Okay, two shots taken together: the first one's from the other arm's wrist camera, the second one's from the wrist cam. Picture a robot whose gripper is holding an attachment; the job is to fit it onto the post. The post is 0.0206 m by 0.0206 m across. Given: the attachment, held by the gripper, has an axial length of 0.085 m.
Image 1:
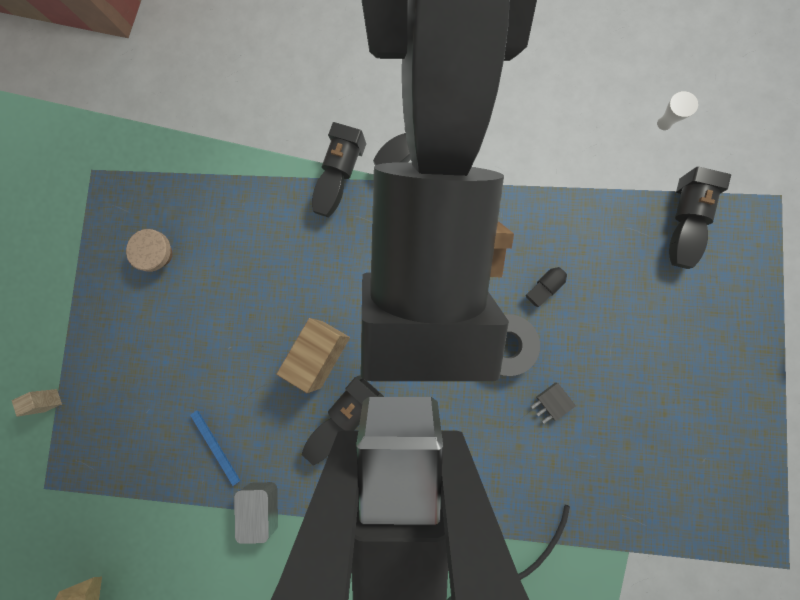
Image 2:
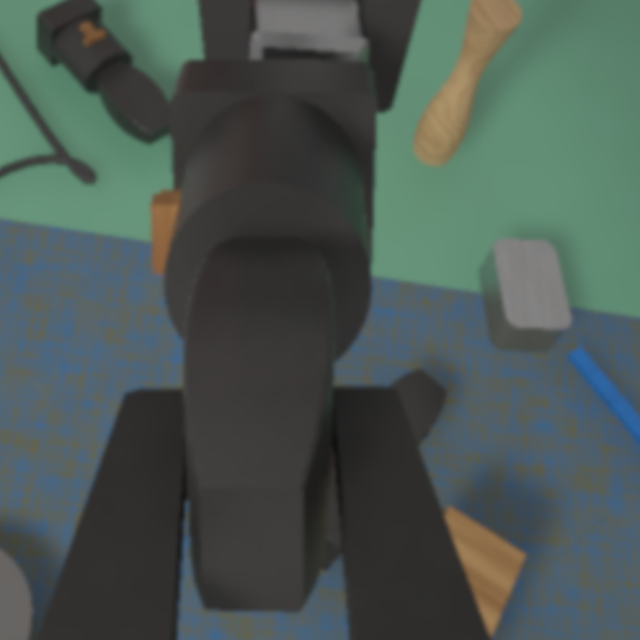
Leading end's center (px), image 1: (423, 347)
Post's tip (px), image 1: (400, 415)
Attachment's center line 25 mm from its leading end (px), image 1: (431, 247)
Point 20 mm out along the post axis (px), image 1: (400, 345)
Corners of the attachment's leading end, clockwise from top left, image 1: (361, 319), (470, 321), (502, 382), (360, 382)
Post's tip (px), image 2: (306, 93)
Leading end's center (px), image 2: (275, 146)
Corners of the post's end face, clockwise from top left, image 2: (260, 44), (360, 50), (349, 140), (253, 134)
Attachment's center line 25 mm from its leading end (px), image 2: (271, 223)
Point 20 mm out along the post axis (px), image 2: (312, 144)
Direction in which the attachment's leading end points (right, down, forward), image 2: [0.03, -0.36, 0.93]
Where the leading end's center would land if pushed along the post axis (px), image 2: (273, 98)
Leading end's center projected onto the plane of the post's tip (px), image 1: (422, 412)
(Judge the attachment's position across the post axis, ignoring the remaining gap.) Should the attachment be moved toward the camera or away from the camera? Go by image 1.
toward the camera
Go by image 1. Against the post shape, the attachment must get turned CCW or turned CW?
CW
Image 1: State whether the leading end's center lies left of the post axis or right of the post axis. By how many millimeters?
Right, 5.6 mm
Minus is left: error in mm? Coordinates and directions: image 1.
5.6 mm
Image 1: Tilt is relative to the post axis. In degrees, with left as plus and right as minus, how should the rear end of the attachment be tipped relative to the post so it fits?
+3°
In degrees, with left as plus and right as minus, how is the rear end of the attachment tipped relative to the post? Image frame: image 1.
-3°
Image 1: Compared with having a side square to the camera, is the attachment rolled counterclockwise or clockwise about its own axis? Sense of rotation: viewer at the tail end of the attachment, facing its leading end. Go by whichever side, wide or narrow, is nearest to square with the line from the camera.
Counterclockwise
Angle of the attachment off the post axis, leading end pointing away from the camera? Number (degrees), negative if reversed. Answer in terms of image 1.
1
